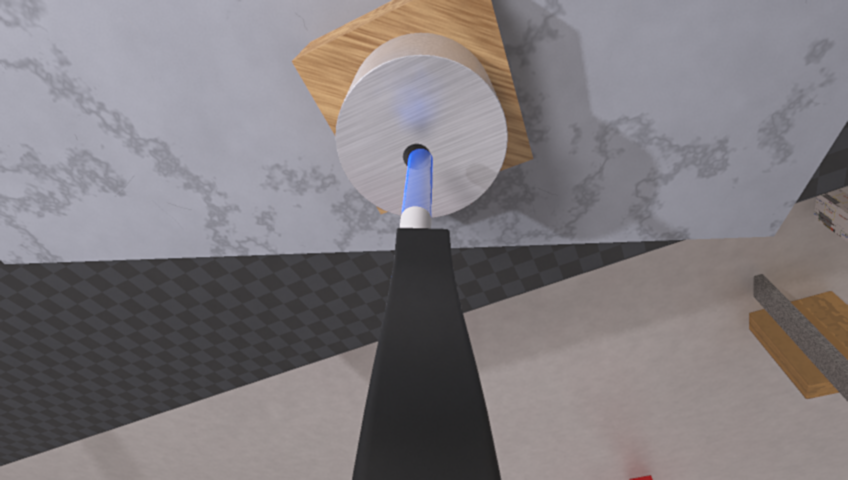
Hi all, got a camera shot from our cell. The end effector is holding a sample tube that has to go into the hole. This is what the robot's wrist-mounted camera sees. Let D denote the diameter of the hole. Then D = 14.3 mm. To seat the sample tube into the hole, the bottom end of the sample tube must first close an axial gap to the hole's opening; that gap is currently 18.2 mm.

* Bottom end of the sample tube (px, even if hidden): (420, 159)
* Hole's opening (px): (416, 157)
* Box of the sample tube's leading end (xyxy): [410, 149, 431, 169]
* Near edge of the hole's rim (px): (417, 143)
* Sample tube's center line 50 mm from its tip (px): (415, 224)
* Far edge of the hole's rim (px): (416, 169)
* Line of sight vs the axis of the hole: 25.6°
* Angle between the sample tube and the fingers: 2.5°
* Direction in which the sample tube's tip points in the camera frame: [0.04, -0.65, 0.76]
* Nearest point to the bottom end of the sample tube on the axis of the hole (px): (416, 174)
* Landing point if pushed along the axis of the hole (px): (421, 142)

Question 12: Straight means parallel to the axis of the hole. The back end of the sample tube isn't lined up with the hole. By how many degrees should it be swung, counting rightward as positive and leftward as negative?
+1.9°

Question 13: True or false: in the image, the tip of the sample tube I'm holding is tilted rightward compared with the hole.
True

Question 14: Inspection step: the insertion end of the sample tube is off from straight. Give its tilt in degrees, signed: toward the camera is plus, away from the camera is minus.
1.6°

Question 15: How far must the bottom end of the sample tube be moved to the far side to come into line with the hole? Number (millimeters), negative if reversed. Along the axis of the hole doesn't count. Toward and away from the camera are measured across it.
8

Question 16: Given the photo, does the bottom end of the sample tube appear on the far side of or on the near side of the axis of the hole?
Near side

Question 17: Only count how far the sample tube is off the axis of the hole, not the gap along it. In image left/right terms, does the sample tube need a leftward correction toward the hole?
Yes
